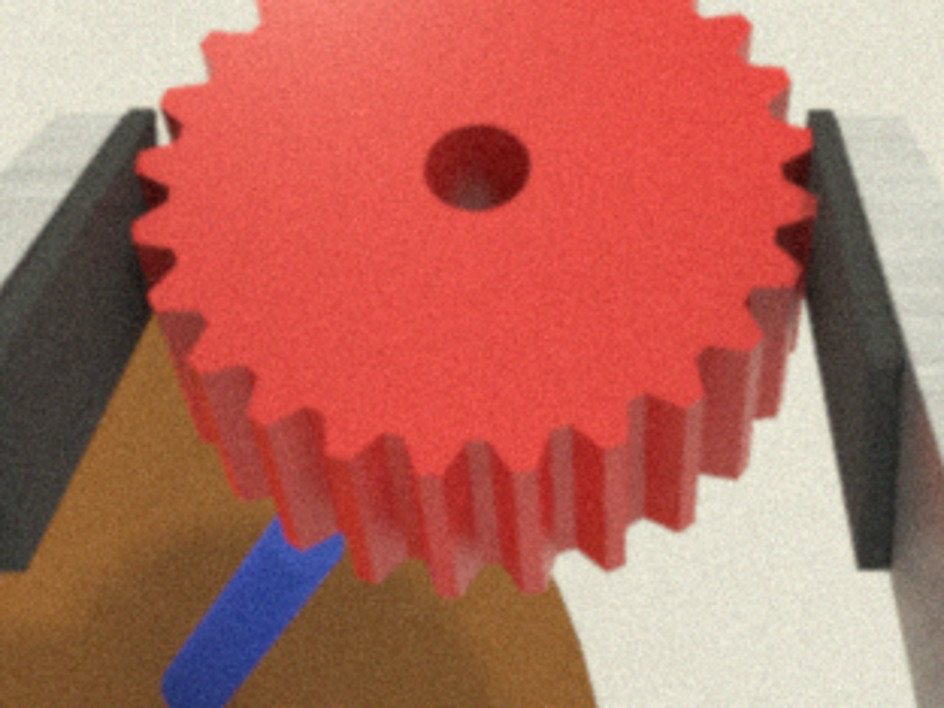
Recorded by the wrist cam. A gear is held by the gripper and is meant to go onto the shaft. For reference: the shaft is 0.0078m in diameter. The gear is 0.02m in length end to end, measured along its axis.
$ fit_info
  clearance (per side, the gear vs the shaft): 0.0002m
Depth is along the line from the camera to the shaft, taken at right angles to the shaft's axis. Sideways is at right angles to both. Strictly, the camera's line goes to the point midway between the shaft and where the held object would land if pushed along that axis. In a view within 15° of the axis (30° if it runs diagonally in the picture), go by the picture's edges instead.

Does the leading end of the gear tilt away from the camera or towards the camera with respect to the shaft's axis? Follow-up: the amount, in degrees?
Away, 17°

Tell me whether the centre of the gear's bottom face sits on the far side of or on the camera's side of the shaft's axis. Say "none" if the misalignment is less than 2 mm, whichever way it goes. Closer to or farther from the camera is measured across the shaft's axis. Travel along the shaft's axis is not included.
Camera's side

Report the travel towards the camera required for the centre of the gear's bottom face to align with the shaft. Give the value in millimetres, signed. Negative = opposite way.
-5.7

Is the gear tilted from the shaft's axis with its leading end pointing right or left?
Right

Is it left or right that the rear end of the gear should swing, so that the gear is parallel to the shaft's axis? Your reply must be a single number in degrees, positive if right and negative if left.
21

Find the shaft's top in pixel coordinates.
(307, 537)

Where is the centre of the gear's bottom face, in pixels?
(490, 306)

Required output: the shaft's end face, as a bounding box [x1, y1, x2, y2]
[271, 502, 343, 572]

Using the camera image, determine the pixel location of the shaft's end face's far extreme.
(327, 511)

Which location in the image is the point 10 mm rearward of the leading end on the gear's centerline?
(484, 239)

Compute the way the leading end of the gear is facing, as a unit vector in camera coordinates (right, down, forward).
[-0.01, 0.63, 0.78]

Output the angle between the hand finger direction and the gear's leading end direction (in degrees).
59°

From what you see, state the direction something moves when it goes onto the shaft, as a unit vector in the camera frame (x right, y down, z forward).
[-0.46, 0.62, 0.64]

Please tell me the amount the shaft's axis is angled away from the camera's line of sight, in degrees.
34°

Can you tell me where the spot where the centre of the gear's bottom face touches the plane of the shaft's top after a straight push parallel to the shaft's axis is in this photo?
(284, 581)

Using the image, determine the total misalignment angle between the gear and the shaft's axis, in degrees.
27°
